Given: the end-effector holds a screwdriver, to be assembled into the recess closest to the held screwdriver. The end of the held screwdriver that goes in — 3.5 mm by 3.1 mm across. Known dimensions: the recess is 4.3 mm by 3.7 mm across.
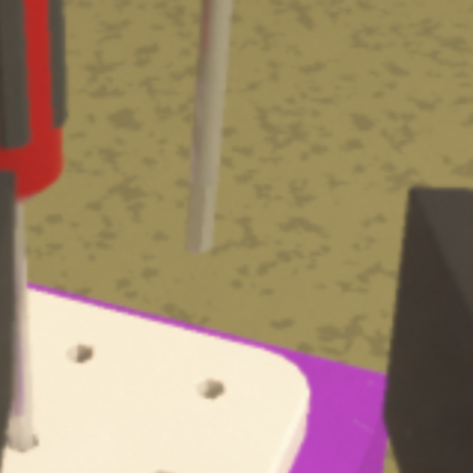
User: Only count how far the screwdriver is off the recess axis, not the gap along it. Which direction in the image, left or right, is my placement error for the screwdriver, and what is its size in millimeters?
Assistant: Left, 2.1 mm

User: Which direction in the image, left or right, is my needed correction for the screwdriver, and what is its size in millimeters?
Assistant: Right, 2.1 mm

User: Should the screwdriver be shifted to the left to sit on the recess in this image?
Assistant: No

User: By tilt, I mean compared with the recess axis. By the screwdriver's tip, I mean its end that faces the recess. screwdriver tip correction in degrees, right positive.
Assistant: 2.1
